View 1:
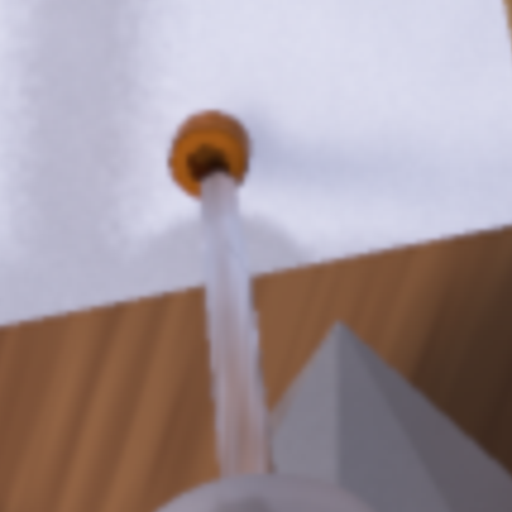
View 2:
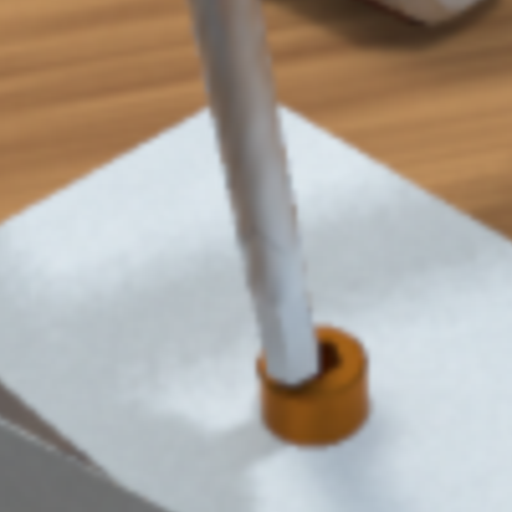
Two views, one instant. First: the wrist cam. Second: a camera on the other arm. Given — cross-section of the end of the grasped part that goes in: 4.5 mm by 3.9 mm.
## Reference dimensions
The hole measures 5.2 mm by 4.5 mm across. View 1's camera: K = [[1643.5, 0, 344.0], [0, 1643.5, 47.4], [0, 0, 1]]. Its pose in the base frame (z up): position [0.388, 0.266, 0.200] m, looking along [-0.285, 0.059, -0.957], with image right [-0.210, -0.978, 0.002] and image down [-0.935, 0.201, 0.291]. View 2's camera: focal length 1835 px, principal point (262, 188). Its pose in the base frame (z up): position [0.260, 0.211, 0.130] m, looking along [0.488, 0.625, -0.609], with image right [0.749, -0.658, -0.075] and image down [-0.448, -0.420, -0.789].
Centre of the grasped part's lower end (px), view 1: (218, 188)
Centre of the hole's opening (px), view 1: (208, 165)
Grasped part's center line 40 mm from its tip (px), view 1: (241, 412)
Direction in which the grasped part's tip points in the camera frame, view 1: [-0.12, -0.41, 0.90]
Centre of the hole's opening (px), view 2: (311, 358)
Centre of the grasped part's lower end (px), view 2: (293, 363)
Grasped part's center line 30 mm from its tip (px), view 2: (240, 86)
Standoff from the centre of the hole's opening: 0.002 m
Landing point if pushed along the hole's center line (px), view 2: (294, 377)
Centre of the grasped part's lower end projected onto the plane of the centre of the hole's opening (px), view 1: (219, 183)
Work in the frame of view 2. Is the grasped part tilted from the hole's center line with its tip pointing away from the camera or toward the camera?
Away
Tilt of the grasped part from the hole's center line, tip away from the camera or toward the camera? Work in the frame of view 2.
Away
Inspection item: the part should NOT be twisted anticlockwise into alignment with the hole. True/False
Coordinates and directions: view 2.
False
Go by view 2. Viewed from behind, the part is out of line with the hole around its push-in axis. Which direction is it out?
Clockwise
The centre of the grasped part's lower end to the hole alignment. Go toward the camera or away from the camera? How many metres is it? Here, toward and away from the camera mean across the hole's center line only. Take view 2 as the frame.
Away, 0.002 m
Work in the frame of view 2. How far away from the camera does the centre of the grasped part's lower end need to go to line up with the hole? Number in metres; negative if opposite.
0.002
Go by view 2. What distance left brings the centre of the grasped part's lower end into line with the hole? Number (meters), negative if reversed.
-0.001
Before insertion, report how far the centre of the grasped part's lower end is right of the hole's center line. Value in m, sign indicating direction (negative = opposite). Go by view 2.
-0.001
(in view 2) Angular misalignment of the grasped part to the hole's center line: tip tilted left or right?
Right
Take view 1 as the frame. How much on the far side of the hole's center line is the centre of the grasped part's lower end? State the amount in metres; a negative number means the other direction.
0.002
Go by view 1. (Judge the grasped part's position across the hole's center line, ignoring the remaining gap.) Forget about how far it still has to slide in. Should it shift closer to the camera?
Yes
